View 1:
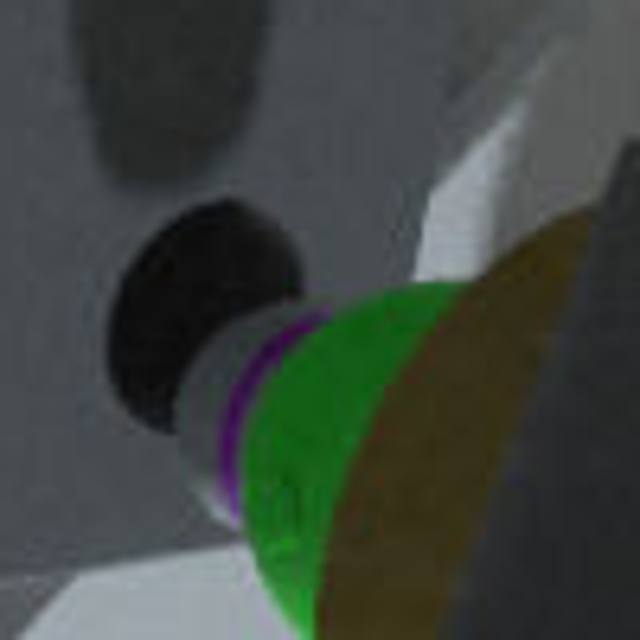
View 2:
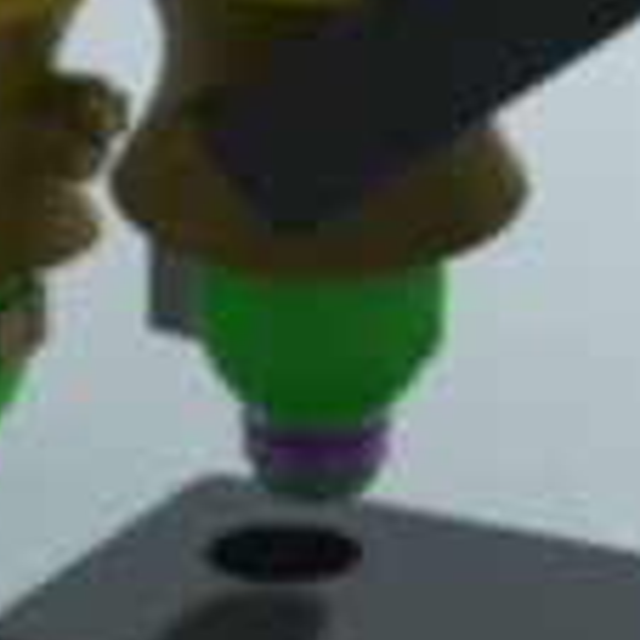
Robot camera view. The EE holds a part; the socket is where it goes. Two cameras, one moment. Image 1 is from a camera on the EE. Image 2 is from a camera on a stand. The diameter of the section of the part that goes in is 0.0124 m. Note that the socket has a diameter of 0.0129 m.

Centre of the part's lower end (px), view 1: (254, 404)
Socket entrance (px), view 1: (209, 317)
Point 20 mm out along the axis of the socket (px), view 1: (472, 456)
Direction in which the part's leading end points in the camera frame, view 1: [-0.75, -0.29, 0.60]
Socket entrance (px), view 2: (283, 553)
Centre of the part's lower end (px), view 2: (316, 474)
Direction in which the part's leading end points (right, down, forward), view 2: [-0.01, 0.90, 0.43]
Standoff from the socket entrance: 6.4 mm
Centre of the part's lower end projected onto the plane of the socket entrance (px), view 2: (316, 547)
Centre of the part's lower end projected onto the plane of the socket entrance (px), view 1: (174, 361)

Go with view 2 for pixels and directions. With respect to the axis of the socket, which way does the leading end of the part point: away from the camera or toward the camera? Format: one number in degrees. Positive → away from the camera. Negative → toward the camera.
+8

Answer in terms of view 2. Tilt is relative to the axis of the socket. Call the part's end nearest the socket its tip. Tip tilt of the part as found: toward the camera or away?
As found, the tip is tilted 8° away from the camera.

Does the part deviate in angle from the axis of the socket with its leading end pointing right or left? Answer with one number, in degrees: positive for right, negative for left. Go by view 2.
-1

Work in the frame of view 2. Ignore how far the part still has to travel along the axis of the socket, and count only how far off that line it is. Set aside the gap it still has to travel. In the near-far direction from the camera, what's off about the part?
It's too far from the camera.

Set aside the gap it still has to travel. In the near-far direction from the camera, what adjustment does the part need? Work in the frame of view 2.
Move it nearer the camera.
